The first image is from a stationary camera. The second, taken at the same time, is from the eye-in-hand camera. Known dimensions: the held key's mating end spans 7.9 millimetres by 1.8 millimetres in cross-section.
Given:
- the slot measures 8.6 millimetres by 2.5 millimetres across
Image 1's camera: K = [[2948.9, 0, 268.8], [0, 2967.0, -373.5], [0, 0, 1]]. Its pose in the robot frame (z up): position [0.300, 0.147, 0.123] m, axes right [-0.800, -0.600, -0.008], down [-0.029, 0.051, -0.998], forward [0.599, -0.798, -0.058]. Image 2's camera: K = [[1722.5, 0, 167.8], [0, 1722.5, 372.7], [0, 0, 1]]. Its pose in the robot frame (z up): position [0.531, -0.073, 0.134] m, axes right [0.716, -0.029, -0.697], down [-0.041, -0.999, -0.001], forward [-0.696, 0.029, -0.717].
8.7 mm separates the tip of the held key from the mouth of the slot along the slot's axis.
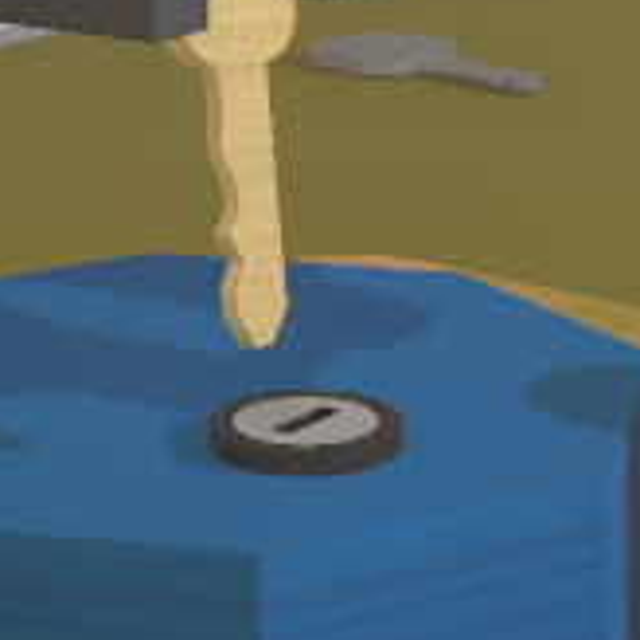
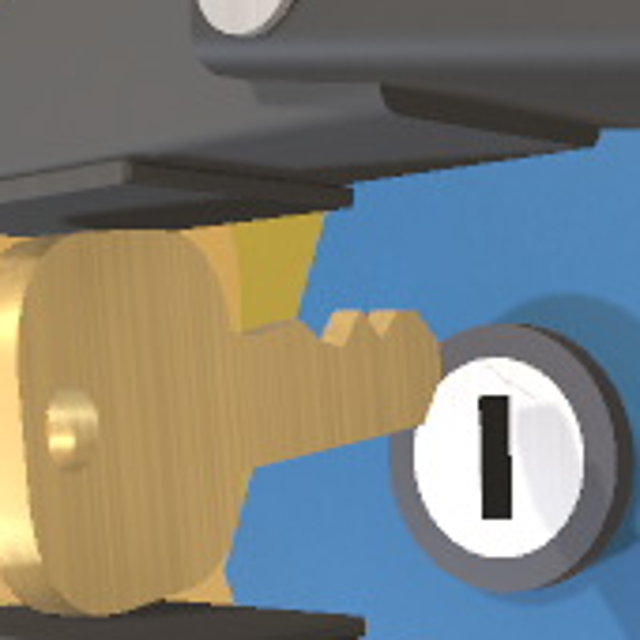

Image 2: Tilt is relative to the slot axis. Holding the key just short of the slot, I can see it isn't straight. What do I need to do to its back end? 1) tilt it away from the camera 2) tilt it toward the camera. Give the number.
1

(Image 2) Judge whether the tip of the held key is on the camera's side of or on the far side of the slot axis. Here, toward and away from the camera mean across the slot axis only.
Camera's side

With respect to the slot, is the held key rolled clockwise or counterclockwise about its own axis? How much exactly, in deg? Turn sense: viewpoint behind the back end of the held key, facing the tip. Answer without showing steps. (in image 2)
0°

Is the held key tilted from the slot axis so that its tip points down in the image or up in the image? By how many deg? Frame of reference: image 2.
Up, 5°

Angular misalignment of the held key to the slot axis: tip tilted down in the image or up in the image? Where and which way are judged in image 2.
Up
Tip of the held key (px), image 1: (256, 346)
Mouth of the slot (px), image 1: (305, 420)
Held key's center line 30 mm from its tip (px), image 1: (228, 21)
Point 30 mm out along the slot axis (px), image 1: (303, 107)
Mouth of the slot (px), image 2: (495, 457)
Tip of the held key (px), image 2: (426, 359)
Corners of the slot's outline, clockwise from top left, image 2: (478, 396), (509, 395), (513, 520), (482, 519)
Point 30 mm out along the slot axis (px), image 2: (200, 475)
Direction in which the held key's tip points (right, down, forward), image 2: [0.56, -0.09, 0.83]
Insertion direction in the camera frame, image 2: [0.70, 0.00, 0.72]
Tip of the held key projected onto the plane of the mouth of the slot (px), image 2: (500, 360)
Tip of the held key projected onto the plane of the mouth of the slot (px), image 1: (257, 438)
